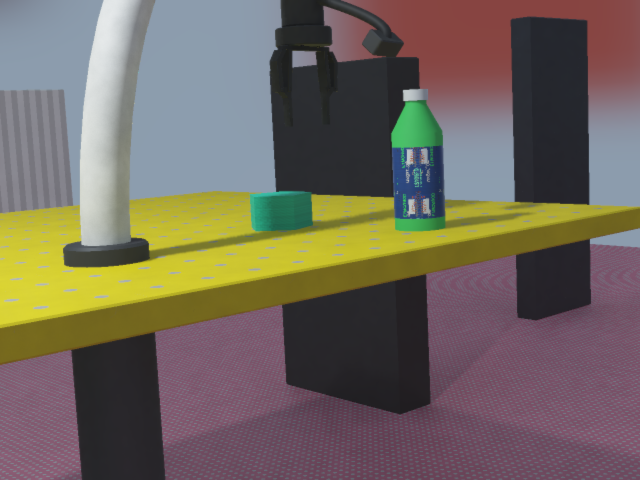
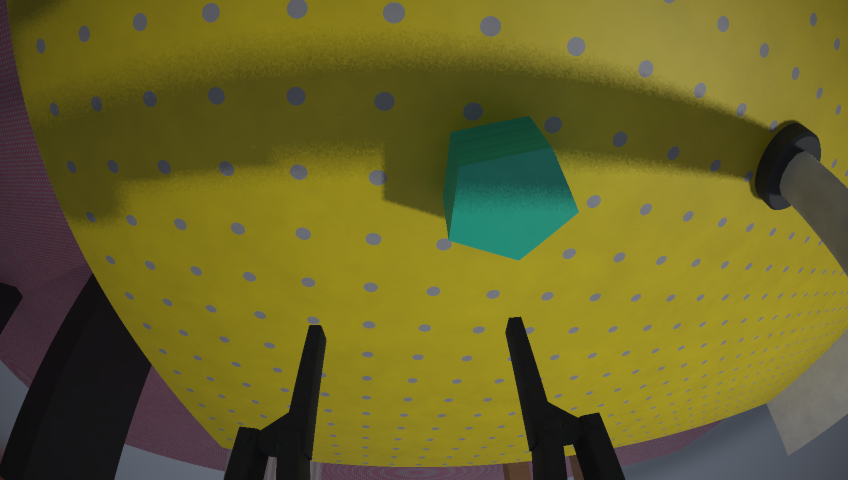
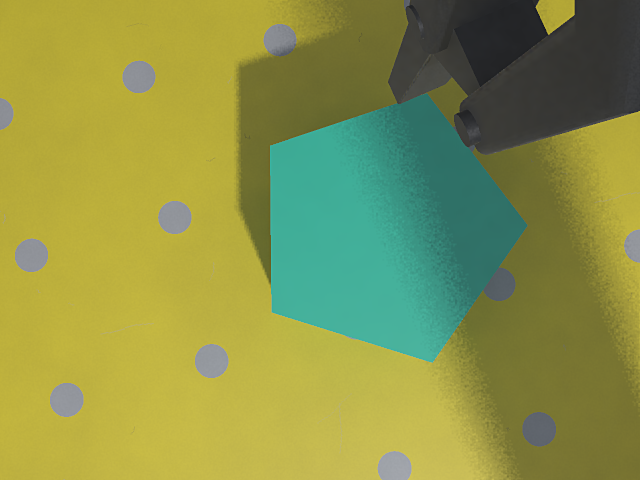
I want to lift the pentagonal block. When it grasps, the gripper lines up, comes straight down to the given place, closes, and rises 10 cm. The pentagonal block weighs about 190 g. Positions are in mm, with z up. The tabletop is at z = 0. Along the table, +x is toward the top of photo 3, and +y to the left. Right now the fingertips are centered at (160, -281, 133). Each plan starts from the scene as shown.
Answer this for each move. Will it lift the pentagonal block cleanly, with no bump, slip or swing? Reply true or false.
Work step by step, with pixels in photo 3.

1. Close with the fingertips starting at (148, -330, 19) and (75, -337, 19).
Open fingertips: (470, 103) and (491, 313)
Their height above the table: 19 mm
Way in: clear.
The fingers overlap it by 26 mm from their tips.
They meet a corner or a slope.
That's too steep for friction to hold.
Answer: false

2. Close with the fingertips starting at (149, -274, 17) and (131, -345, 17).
Open fingertips: (308, 103) and (510, 153)
Their height above the table: 17 mm
Way in: clear.
The fingers overlap it by 28 mm from their tips.
They meet a corner or a slope.
That's too steep for friction to hold.
Answer: false
